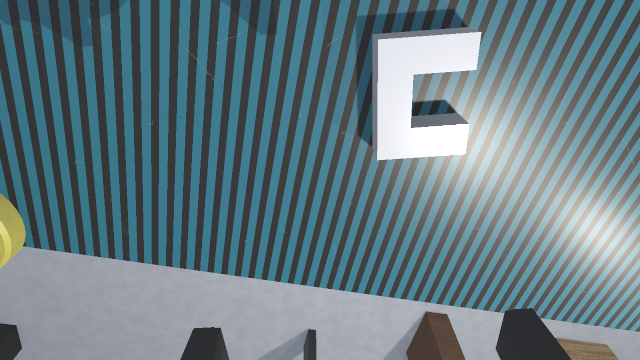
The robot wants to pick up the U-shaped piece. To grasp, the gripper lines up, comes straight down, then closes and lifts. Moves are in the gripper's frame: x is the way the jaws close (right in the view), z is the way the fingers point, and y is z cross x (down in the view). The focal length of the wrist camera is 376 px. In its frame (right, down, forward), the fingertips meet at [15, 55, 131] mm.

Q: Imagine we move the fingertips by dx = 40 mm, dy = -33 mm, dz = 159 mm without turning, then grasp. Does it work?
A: Yes
